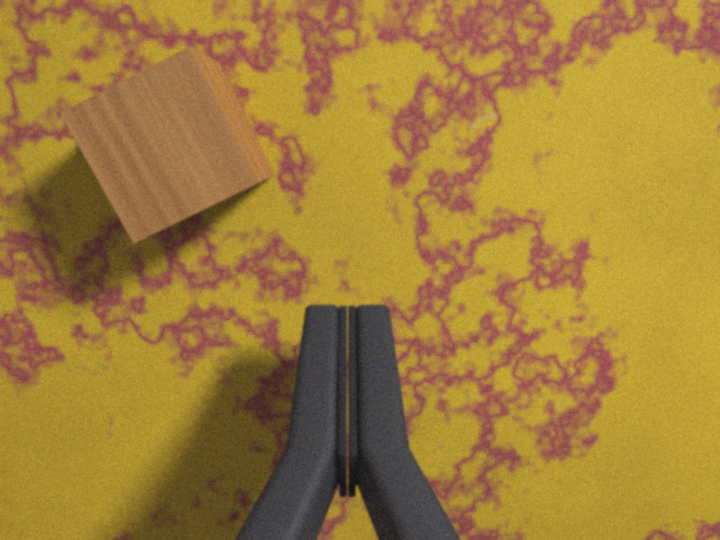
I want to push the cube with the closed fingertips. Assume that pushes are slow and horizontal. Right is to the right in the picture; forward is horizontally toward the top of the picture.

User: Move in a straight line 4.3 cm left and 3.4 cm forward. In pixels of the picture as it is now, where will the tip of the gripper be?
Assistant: (115, 160)

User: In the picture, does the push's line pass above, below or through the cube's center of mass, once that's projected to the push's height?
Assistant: Below it

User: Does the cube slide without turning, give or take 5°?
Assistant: No
